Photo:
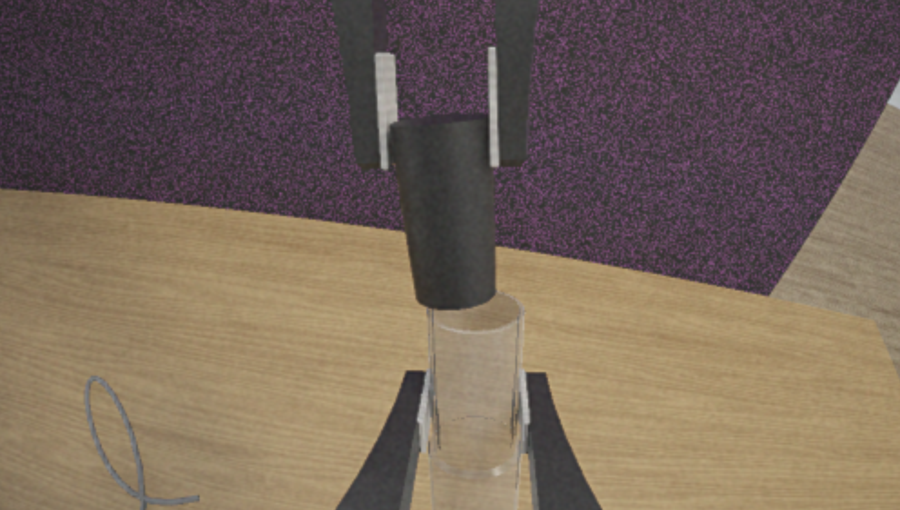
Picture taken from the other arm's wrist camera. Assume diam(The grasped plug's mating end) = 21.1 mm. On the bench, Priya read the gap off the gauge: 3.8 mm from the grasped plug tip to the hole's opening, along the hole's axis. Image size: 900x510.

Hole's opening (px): [475, 308]
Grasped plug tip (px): [456, 293]
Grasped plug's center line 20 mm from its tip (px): [448, 212]
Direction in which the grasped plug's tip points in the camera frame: [0.07, 0.89, 0.45]
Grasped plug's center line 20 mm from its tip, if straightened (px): [455, 213]
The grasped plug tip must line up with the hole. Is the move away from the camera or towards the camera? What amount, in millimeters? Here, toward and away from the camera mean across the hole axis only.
0.6 mm towards
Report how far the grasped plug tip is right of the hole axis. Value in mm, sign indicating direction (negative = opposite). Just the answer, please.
-4.8
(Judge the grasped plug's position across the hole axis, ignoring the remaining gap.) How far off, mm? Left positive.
4.8 mm
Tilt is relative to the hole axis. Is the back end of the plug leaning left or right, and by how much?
Left, 4°
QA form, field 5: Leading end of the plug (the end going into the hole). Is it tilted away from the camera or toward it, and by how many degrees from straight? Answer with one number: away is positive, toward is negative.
-3°
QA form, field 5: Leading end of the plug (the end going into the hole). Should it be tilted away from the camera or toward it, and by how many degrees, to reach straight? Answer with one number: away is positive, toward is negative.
3°
